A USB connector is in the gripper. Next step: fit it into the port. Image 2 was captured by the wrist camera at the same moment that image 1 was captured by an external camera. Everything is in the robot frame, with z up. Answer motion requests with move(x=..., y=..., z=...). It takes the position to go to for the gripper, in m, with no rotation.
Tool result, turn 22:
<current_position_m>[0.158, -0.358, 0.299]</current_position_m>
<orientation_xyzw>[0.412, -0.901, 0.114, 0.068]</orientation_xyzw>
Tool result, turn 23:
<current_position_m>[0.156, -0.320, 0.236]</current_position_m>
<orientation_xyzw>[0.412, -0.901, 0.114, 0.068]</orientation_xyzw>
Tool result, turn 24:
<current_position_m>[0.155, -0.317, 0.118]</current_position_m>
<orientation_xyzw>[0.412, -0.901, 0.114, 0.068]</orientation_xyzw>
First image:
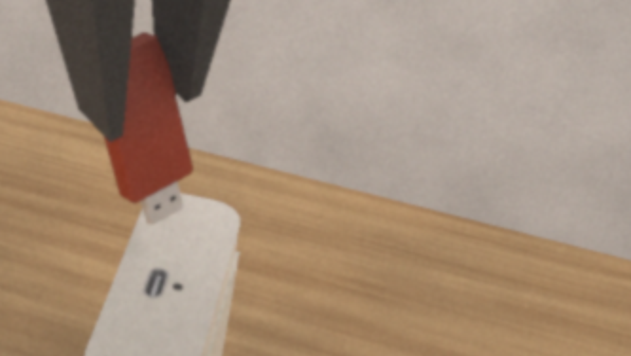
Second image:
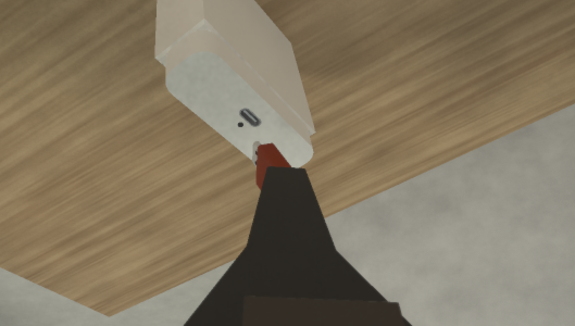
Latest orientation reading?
[0.412, -0.901, 0.114, 0.068]
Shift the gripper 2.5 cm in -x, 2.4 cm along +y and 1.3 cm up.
move(x=0.130, y=-0.293, z=0.131)
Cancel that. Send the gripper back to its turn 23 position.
move(x=0.156, y=-0.320, z=0.236)
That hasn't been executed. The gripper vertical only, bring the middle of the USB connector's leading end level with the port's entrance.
move(x=0.155, y=-0.317, z=0.101)
